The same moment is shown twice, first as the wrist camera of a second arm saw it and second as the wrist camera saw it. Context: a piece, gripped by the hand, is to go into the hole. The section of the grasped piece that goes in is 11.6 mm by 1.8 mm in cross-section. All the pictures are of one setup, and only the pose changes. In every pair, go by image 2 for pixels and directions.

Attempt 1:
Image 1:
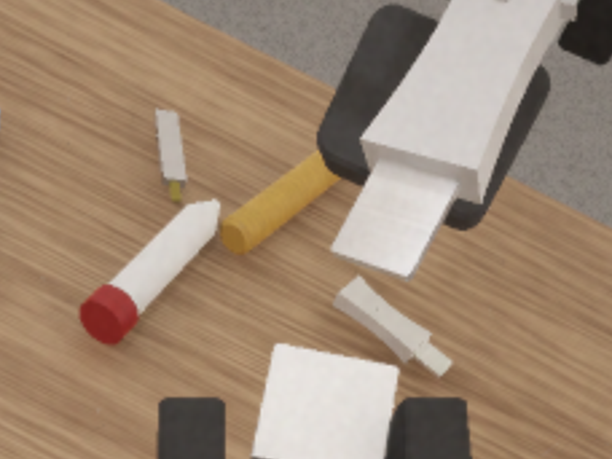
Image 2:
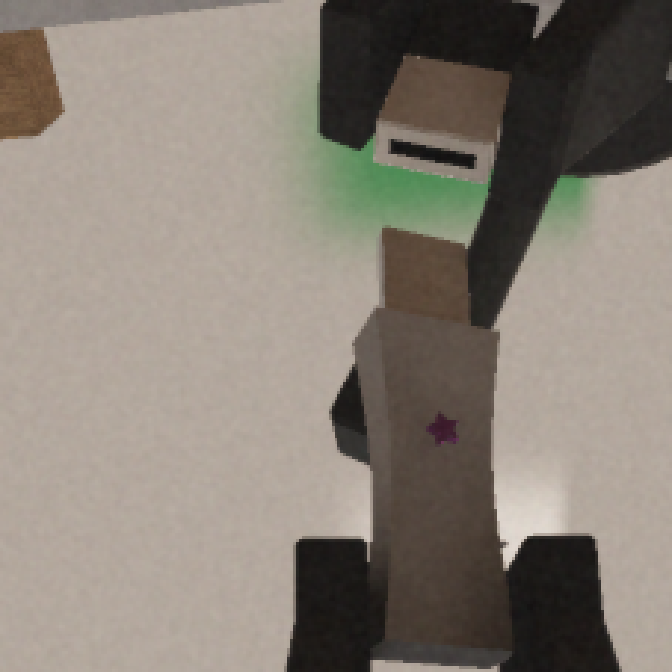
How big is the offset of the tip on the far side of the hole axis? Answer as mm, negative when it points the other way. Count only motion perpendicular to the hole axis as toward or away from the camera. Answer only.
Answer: 1.9

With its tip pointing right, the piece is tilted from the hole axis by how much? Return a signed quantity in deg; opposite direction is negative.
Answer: -18

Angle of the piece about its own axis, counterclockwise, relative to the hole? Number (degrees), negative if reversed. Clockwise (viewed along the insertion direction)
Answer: -19

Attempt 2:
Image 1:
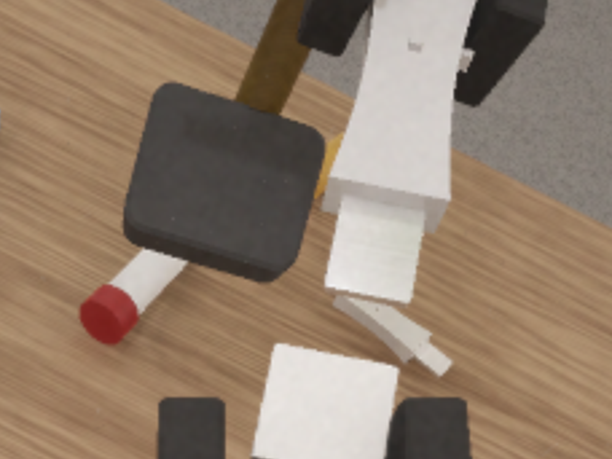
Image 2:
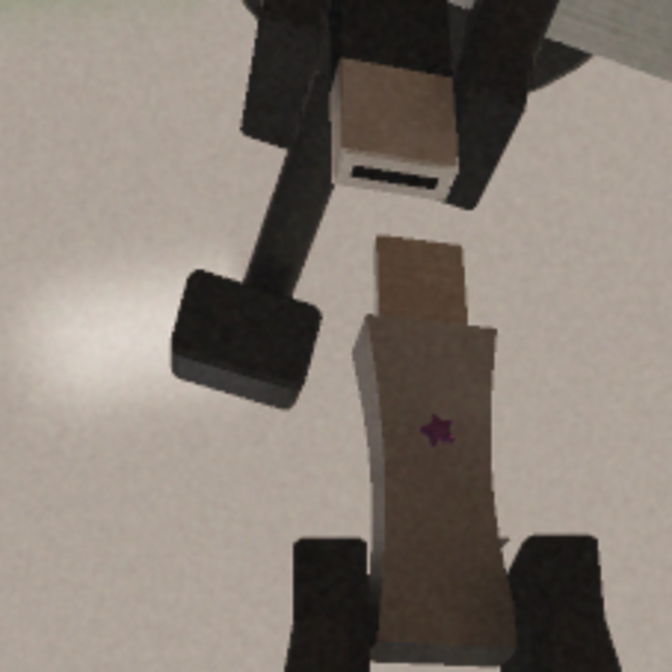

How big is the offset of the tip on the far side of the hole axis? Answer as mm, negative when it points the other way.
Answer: 0.6

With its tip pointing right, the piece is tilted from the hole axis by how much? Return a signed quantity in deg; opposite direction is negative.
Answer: 0

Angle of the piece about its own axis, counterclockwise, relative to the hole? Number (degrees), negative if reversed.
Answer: 1
